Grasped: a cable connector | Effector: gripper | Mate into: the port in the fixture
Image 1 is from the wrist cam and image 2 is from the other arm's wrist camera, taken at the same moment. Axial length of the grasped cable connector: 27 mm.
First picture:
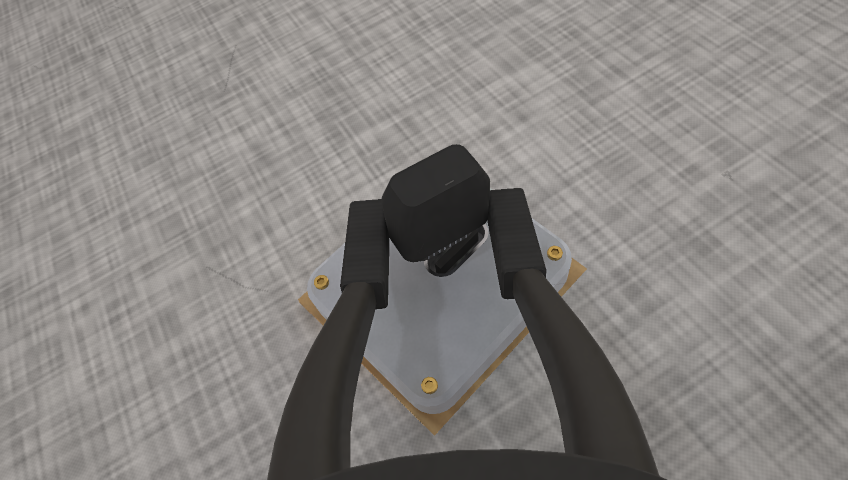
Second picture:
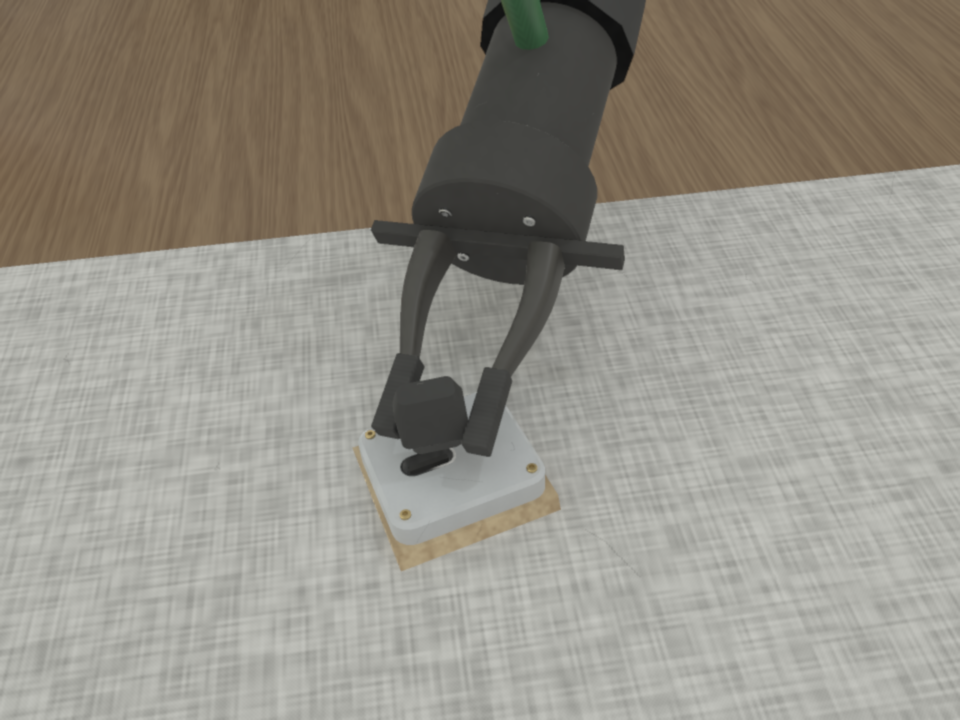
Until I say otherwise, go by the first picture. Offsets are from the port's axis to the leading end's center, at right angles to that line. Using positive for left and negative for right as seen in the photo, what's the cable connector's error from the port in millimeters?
+4.1 mm
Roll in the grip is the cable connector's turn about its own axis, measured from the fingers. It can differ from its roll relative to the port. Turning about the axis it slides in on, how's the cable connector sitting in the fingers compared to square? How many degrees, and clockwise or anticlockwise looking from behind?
28.4 degrees anticlockwise
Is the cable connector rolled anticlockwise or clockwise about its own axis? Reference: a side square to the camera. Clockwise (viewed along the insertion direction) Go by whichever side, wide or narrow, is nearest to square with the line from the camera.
anticlockwise
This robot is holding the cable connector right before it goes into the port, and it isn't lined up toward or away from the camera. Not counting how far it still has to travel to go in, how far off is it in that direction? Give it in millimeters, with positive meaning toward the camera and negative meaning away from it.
+1.7 mm
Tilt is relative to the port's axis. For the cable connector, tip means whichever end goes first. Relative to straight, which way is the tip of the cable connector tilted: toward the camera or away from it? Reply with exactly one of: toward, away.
toward
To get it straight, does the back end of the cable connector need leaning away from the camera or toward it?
Toward the camera
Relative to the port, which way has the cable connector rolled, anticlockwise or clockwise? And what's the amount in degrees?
13.8° clockwise
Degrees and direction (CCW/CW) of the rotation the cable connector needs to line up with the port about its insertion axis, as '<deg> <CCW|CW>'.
13.8 CCW
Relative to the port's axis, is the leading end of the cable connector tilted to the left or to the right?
left
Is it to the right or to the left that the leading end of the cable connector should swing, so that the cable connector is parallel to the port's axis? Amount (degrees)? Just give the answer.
2.8° right
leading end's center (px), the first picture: [439, 238]
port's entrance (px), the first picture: [456, 246]
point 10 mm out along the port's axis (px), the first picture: [454, 228]
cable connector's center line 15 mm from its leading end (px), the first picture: [437, 206]
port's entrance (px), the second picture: [428, 460]
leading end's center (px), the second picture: [437, 443]
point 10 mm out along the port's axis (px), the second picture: [425, 442]
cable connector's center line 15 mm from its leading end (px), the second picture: [431, 415]
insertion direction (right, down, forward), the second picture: [0.06, 0.74, 0.67]
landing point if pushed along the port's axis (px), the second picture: [440, 459]
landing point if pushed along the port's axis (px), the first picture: [442, 253]
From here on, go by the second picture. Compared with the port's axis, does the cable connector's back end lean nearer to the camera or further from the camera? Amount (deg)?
0.9° nearer
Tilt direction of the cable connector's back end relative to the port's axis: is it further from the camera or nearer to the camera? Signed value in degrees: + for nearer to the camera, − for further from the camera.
0.9
